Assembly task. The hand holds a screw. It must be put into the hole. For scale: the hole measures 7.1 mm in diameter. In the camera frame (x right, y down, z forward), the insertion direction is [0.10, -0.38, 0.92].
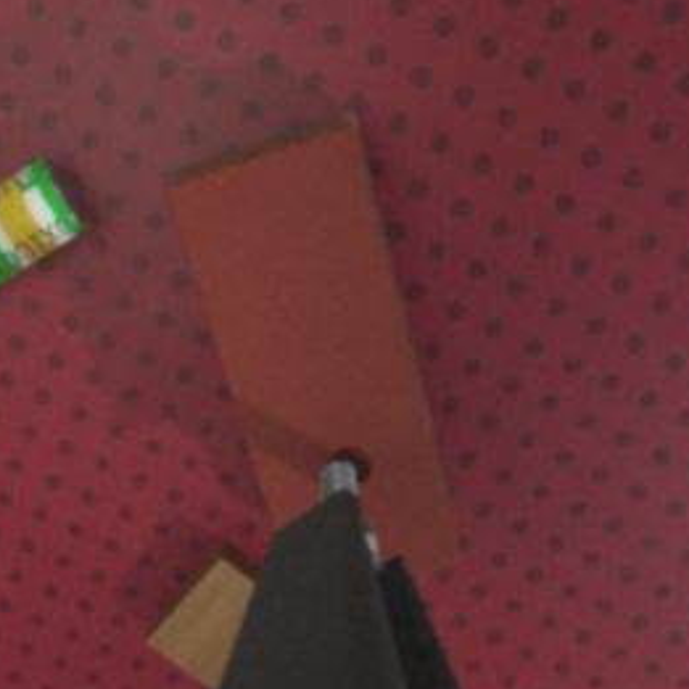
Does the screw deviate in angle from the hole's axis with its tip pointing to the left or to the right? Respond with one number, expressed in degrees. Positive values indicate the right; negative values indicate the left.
0
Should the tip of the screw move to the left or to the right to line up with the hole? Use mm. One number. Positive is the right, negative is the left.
+2.0
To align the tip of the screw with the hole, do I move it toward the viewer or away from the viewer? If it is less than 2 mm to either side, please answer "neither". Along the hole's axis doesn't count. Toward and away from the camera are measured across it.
neither
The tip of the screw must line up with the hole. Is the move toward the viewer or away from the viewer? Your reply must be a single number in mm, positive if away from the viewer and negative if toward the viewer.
-1.1
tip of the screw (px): [338, 477]
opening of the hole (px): [349, 467]
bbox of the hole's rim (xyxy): [328, 446, 371, 486]
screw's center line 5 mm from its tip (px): [338, 488]
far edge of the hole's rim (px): [351, 487]
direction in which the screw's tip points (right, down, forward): [0.10, -0.38, 0.92]
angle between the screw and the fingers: 1°
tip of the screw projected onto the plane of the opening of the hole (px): [338, 474]
